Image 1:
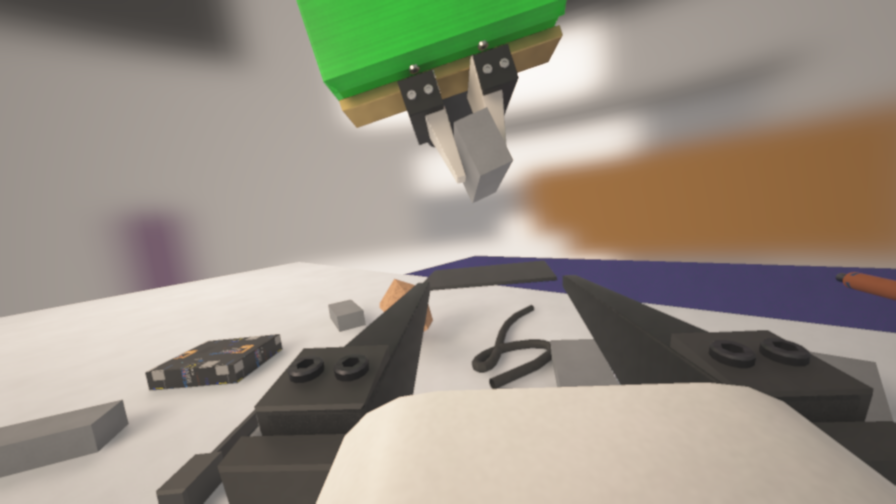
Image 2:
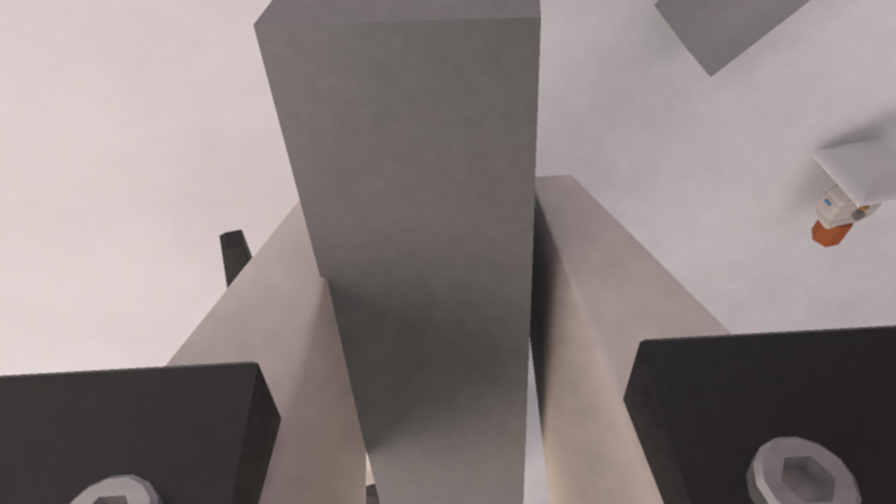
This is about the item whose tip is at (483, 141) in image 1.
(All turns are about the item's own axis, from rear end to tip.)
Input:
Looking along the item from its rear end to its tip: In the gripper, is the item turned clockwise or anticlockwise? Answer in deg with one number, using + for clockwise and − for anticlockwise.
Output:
7
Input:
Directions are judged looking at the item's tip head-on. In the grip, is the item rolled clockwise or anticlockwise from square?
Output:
Anticlockwise
